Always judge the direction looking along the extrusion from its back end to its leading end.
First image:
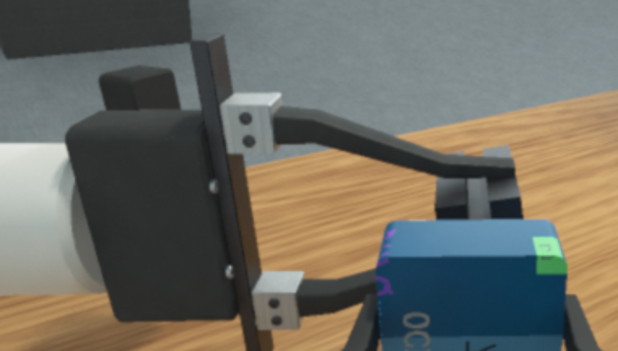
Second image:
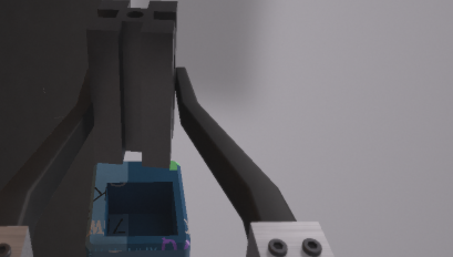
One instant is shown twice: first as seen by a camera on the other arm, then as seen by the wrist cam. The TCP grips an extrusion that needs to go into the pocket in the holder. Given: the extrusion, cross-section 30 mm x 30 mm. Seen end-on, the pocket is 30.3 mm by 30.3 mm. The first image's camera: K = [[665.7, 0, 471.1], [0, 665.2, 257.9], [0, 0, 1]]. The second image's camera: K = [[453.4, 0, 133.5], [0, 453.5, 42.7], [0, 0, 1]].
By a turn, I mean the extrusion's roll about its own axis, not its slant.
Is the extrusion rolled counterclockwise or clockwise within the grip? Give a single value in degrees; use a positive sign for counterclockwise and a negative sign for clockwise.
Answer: -8
